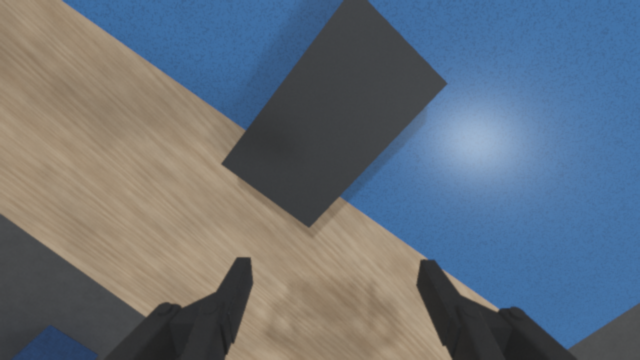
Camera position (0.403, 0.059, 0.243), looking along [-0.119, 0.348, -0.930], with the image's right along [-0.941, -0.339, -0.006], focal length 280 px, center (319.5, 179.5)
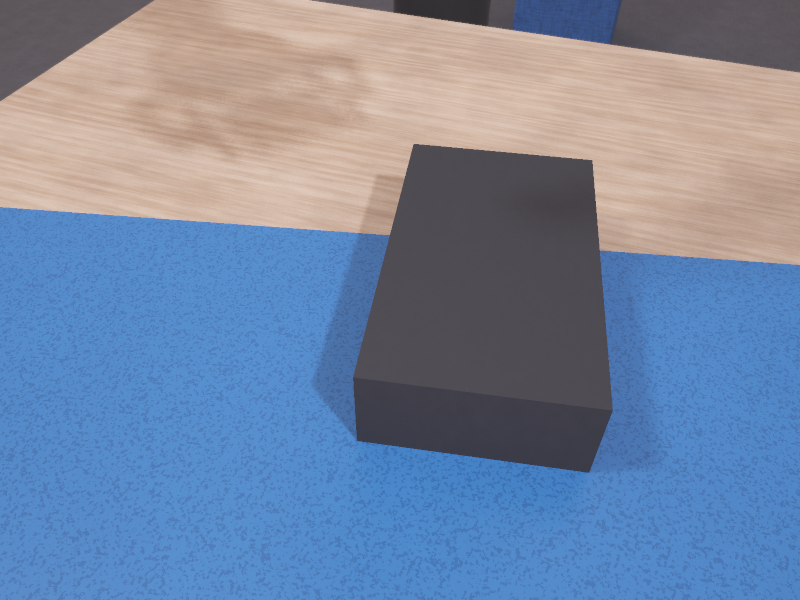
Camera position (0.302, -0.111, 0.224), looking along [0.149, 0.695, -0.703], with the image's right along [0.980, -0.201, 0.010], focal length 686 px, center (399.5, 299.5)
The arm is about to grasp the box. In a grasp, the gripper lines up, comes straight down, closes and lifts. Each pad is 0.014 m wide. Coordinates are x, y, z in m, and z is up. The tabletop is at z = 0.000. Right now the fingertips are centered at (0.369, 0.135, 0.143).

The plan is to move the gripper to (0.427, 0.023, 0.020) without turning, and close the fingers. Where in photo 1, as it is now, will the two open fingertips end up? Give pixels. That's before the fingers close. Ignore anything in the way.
(254, 2) and (360, 3)

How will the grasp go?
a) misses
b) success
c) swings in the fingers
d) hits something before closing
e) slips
d
